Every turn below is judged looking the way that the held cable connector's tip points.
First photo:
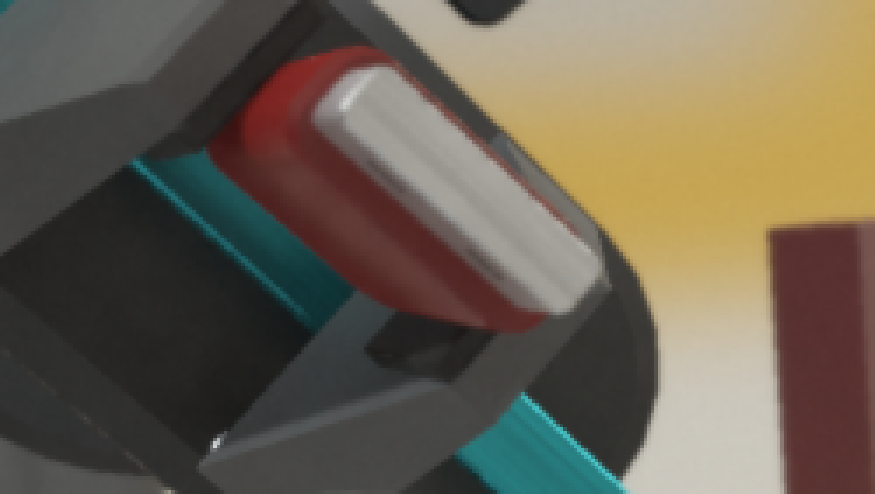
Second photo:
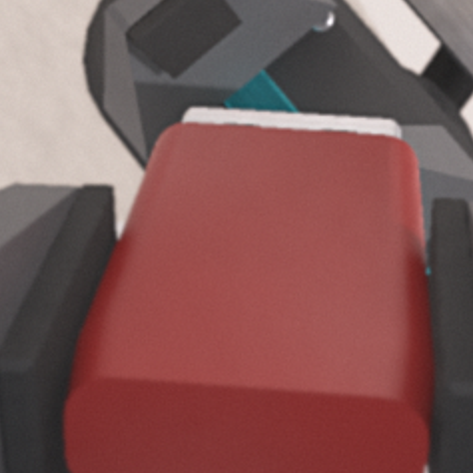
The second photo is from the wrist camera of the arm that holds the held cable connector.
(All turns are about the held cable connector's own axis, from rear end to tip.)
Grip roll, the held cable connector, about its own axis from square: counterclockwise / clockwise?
Clockwise
